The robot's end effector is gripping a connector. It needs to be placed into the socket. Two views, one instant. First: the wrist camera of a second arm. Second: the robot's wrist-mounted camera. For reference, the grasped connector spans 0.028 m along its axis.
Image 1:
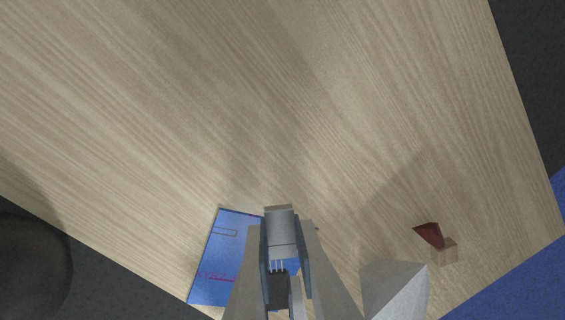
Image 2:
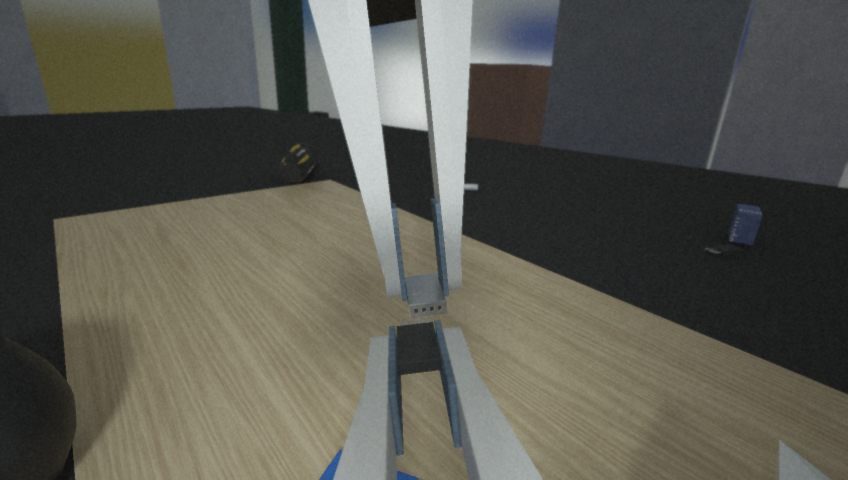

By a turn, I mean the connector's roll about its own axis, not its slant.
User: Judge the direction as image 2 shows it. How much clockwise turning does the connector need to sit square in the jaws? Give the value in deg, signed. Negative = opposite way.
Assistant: 0.0
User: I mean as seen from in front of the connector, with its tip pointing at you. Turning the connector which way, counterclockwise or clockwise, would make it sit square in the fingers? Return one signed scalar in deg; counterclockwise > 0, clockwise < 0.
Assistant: 0.0
